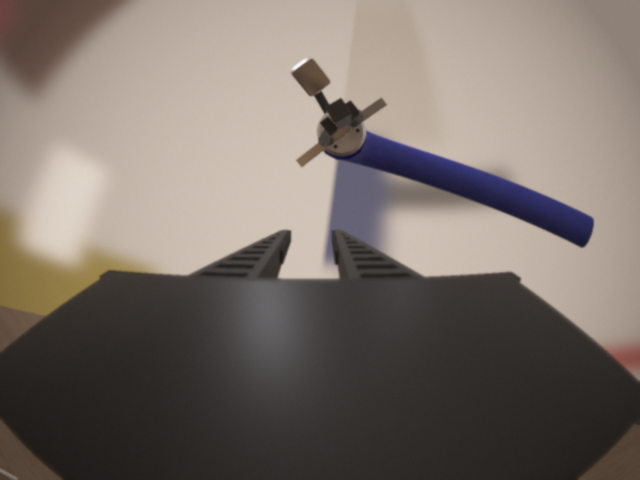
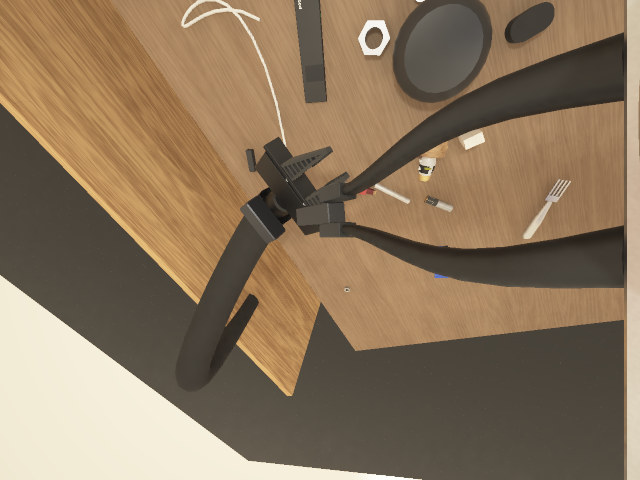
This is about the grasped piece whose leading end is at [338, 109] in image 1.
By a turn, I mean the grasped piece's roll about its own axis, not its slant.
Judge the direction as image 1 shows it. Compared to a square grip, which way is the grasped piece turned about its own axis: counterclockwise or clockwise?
Clockwise
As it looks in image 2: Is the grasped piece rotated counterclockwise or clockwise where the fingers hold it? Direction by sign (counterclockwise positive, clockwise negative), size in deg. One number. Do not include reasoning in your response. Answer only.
6.0
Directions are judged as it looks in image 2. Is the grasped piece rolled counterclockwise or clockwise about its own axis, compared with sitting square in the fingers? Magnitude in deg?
Counterclockwise, 6.0°
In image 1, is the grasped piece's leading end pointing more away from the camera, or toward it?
Toward
